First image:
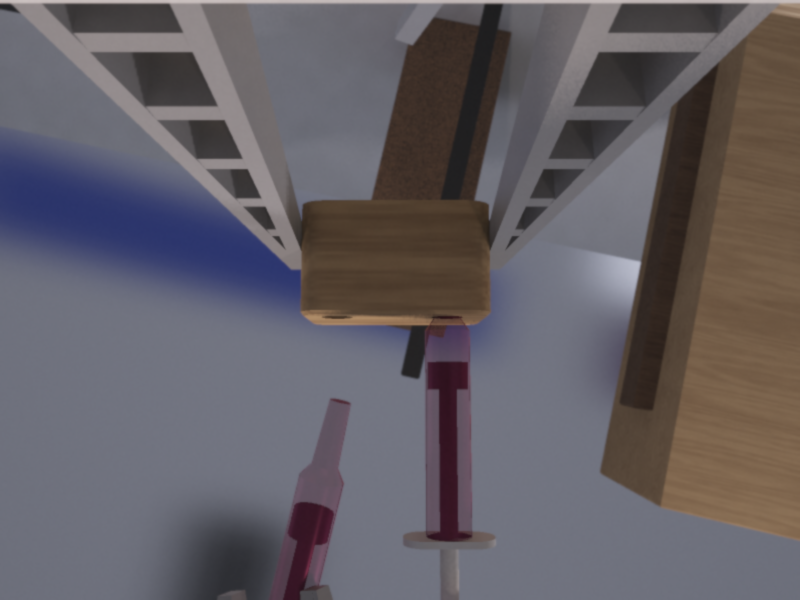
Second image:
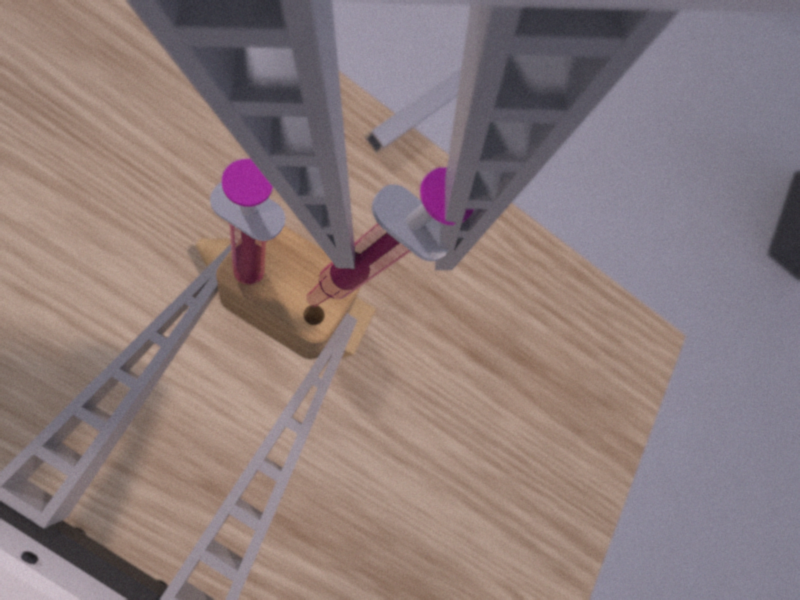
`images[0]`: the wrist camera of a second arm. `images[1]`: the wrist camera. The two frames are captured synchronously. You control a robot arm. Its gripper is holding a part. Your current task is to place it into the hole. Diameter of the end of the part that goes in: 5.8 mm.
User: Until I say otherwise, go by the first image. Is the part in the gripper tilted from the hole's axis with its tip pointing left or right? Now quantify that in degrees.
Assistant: Right, 13°

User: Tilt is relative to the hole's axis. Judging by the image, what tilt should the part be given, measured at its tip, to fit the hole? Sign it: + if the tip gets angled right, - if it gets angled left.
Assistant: -13°

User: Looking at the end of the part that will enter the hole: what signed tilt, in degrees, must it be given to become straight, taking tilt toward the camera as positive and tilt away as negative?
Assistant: -8°

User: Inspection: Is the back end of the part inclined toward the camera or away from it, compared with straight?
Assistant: The back end is inclined 8° away from the camera.

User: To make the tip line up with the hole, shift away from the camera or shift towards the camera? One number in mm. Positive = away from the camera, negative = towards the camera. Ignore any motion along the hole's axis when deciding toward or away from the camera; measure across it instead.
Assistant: 1.3

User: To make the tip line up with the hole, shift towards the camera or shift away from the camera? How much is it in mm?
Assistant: Away, 1.3 mm
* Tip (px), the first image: [340, 401]
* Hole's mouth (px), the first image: [336, 317]
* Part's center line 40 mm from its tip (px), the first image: [297, 579]
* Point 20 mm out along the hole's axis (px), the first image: [336, 408]
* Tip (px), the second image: [313, 298]
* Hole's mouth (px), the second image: [314, 315]
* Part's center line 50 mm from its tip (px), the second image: [387, 241]
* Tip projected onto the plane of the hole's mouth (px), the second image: [309, 316]
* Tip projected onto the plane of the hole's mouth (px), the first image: [341, 316]
